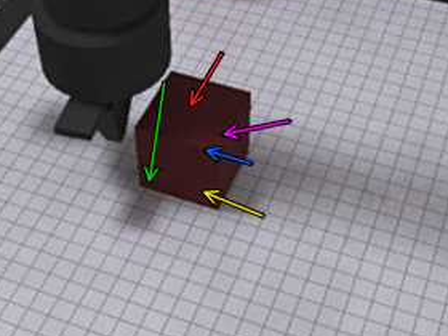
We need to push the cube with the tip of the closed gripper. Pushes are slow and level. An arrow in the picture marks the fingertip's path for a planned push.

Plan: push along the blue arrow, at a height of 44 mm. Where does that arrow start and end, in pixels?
From [251, 163] to [206, 150]

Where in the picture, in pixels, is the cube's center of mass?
[194, 140]

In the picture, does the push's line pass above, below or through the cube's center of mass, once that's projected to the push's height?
Below it

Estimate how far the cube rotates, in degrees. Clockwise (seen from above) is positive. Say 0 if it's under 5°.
14
